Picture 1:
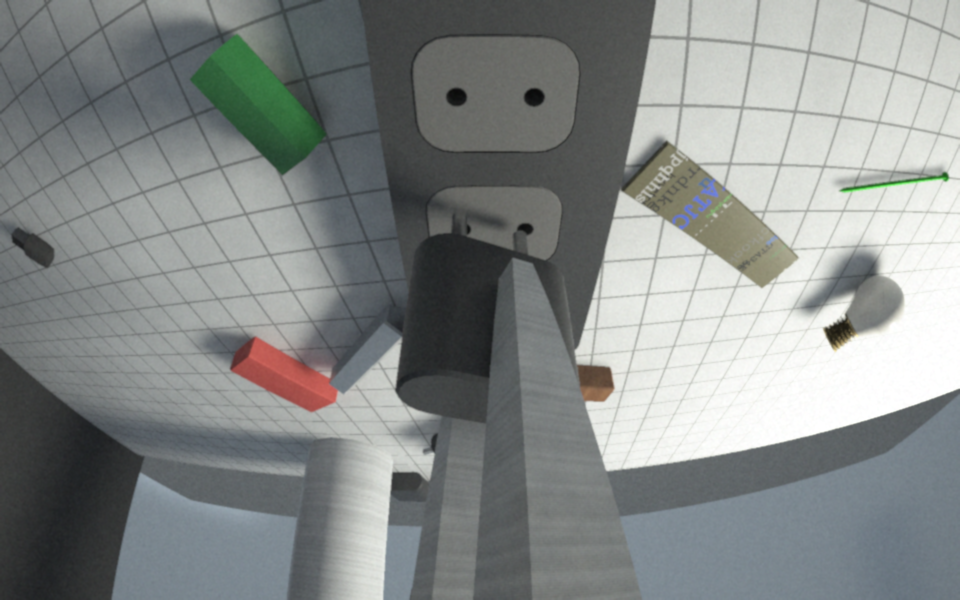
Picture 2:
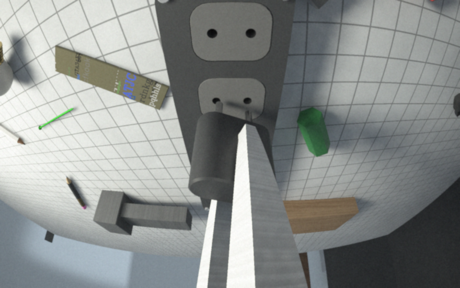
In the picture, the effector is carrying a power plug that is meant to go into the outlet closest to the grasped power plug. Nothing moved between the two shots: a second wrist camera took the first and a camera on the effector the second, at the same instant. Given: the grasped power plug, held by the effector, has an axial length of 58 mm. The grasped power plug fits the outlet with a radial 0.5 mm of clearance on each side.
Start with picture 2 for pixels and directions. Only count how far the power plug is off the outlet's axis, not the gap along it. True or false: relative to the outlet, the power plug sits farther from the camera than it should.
True

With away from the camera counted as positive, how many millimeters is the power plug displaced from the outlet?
3.6 mm

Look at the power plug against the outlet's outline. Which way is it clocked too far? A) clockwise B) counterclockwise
A

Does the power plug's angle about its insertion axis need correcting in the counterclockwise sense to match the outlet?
Yes.

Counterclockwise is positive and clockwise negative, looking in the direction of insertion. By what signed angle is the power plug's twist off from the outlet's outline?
-22°

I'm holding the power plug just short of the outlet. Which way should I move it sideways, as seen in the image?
Left.

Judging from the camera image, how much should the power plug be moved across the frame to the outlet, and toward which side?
1.2 mm toward the left
